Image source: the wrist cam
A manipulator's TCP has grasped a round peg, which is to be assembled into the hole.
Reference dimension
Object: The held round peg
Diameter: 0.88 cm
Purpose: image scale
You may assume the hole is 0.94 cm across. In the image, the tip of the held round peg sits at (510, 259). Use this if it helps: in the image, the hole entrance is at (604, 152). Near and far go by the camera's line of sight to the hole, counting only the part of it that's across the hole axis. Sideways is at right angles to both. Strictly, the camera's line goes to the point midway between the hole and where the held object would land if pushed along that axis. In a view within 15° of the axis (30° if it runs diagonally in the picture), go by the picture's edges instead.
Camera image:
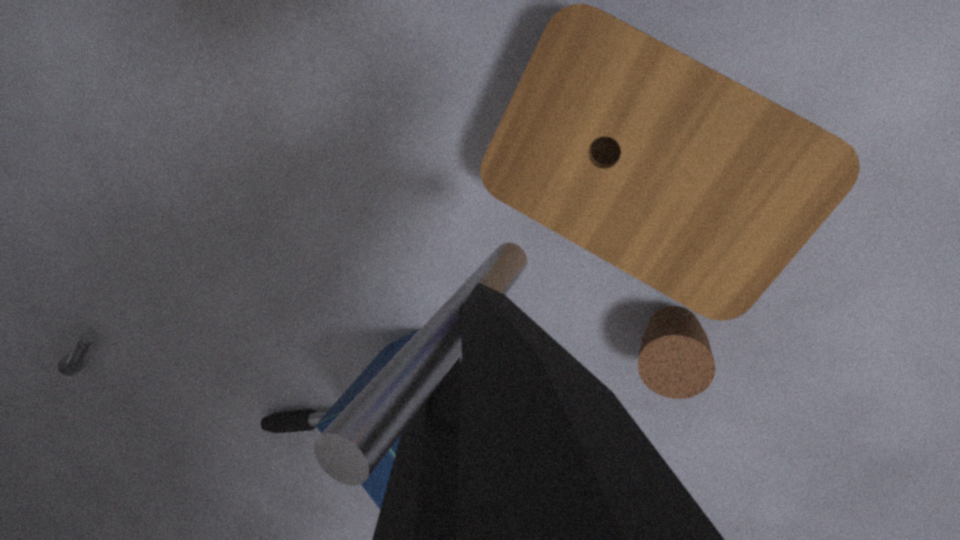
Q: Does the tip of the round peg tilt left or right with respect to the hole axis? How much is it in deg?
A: 3° right
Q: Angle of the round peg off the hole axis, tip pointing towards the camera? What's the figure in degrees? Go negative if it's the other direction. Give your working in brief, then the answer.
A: If it were straight, the round peg would be seen about 25° from end-on
It's seen about 29° from end-on
Its tail end leans 29 - 25 = 4° farther from the camera, so its tip points closer to the camera
Final answer: 4
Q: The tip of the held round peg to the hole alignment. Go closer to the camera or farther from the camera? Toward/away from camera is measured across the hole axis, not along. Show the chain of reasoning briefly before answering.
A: Tip at (510, 259), hole at (604, 152)
Gap along the axis ≈ 44.1 mm
Pushed straight in, it lands at (543, 210)
Its miss has a component of 80.0 px farther from the camera
Scale that way ≈ 3.26 px/mm
Offset = 80.0 / 3.26 = 24.5 mm
Final answer: closer
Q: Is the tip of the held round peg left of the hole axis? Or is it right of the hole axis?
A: left
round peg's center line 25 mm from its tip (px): (471, 304)
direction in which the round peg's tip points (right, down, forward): [0.36, -0.39, 0.85]
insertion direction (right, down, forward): [0.28, -0.37, 0.89]
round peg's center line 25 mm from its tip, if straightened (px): (481, 302)
